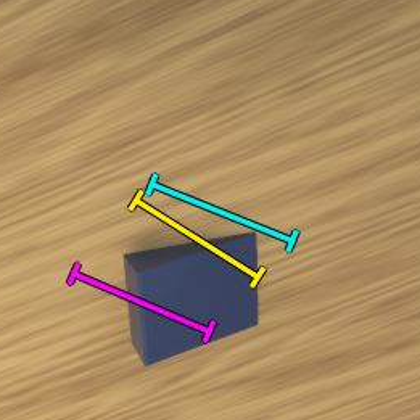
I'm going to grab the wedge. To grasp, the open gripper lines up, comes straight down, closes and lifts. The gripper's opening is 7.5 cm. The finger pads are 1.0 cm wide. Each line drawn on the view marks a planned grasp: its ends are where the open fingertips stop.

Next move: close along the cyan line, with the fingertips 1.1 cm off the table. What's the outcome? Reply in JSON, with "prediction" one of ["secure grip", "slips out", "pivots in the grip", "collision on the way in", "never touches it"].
{"prediction": "never touches it"}
